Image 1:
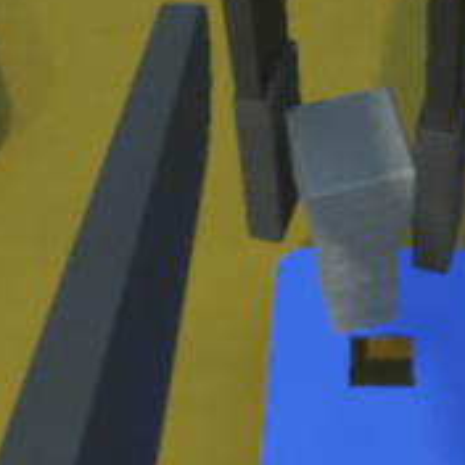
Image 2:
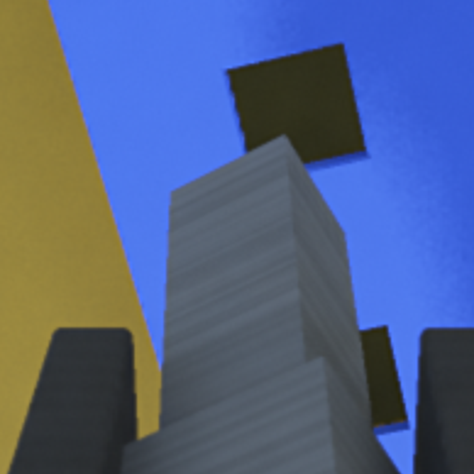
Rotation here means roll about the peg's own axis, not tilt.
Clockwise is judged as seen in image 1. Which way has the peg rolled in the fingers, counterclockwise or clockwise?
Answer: counterclockwise
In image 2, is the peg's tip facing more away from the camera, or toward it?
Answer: away
